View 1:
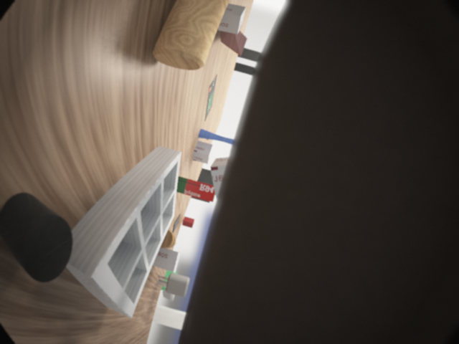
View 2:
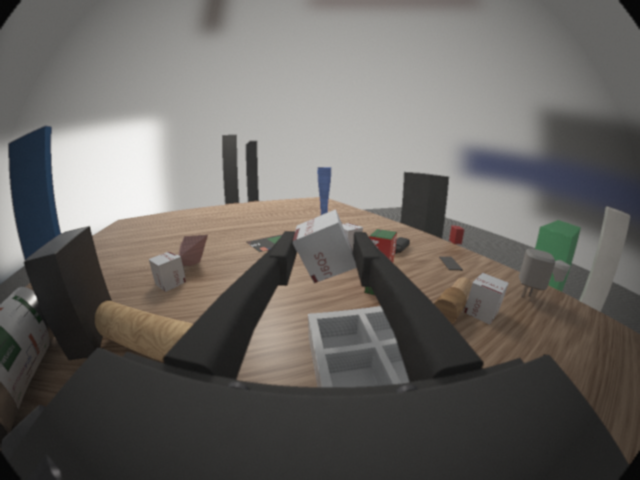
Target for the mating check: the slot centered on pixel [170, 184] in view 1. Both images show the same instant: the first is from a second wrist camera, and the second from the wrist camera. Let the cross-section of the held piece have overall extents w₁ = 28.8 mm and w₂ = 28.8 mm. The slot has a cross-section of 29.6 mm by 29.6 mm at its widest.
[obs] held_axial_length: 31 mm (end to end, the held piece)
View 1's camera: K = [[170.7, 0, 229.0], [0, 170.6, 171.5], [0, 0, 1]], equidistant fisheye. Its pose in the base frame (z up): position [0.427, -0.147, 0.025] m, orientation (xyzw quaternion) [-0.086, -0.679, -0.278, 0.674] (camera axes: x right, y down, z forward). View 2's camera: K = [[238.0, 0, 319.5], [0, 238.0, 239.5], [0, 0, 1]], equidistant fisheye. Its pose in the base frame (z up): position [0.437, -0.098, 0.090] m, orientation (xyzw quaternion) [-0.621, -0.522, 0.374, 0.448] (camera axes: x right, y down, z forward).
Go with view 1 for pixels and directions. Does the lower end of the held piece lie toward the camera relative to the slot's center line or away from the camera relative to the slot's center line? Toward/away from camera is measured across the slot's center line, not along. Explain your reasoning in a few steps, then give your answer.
View 1: leading end at (215, 177), slot at (170, 184)
View 2: leading end at (334, 265), slot at (343, 330)
Let g be the gap along the axis, d the offset away from view 1's camera, and s the offset downward in view 1
s ≈ -16.4 mm
In view 1 it looks 37.4 mm out along the axis: 0.97 g + 0.25 d + 0.02 s = 37.4
In view 2 it looks 42.5 mm out along the axis: 0.76 g + 0.61 d - 0.2 s = 42.5
Solving: g = 32.9 mm, d = 23.3 mm
Final answer: Away

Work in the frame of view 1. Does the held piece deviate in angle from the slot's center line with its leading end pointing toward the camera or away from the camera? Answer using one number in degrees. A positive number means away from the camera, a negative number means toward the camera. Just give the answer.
13

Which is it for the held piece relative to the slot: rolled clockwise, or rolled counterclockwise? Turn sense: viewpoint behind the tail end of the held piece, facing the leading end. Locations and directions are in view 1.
Clockwise
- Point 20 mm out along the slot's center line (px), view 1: (194, 191)
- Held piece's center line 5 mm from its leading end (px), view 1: (221, 176)
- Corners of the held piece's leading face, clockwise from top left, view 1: (215, 158), (220, 185), (216, 198), (210, 166)
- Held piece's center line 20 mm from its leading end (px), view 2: (322, 239)
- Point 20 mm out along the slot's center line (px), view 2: (344, 304)
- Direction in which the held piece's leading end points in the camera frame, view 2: [0.40, 0.85, 0.33]
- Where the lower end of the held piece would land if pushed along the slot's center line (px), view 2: (333, 306)
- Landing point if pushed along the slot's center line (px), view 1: (181, 167)
